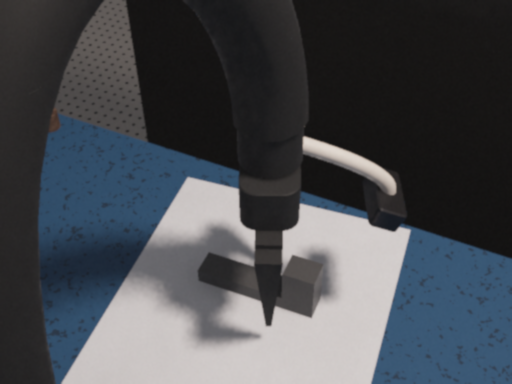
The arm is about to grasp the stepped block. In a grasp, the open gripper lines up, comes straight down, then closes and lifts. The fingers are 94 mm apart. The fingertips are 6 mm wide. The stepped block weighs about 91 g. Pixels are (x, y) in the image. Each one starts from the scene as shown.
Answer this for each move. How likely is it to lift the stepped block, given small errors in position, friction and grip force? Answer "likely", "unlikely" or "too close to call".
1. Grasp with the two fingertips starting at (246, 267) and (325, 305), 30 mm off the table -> likely
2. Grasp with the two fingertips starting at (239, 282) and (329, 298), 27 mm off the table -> likely
